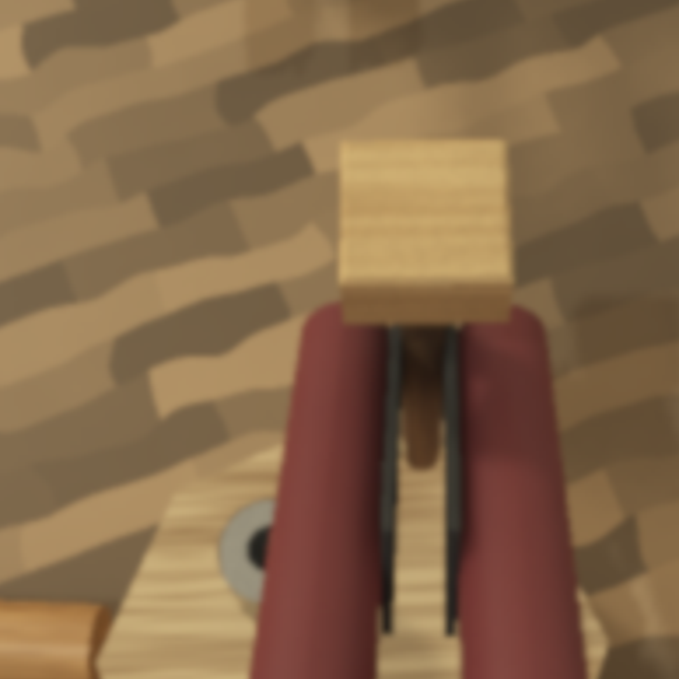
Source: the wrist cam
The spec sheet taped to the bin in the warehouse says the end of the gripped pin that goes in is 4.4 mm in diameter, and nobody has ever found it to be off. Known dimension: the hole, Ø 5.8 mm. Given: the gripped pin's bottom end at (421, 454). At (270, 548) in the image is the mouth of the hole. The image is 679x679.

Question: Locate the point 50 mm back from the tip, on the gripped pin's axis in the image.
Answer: (425, 234)
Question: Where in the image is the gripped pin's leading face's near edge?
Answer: (426, 470)
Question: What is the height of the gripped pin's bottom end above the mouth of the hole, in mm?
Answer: 0.3 mm
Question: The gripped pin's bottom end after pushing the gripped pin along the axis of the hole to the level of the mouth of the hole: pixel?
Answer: (421, 455)
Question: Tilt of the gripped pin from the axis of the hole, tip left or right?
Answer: left
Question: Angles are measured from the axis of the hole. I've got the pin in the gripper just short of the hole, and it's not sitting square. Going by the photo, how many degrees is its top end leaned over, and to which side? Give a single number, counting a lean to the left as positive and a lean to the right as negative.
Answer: -3°
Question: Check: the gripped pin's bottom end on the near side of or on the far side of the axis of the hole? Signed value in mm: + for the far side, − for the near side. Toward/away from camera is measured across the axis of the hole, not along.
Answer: 6.3
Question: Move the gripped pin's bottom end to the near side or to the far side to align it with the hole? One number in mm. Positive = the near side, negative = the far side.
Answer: 6.3
